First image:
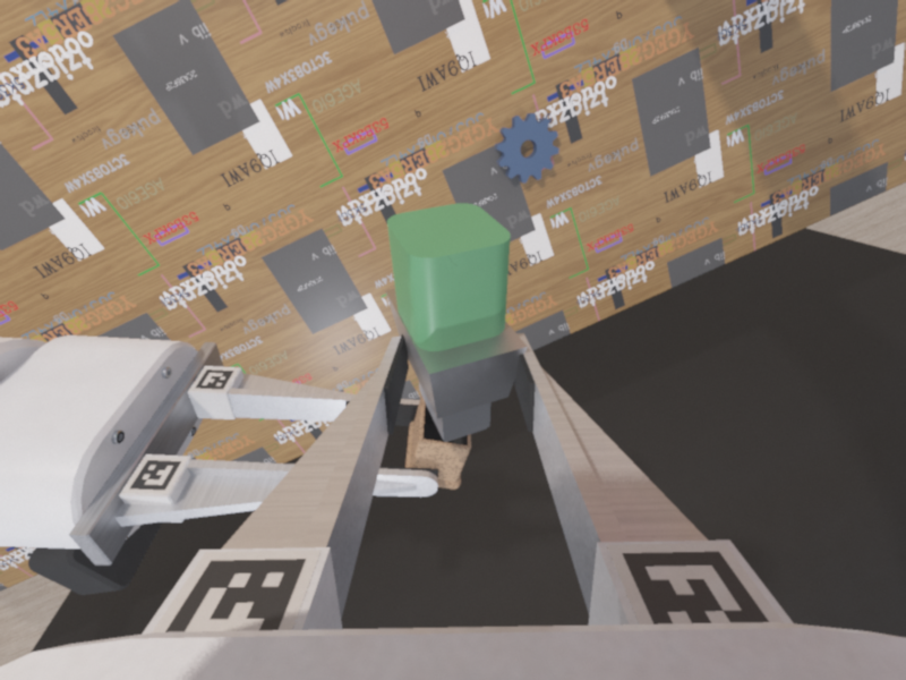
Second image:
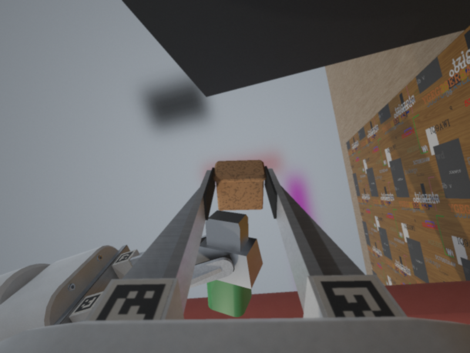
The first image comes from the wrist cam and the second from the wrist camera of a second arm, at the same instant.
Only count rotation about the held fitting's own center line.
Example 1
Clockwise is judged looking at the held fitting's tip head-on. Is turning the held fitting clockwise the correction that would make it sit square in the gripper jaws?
no
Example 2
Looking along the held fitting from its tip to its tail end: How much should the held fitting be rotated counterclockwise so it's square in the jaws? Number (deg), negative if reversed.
21
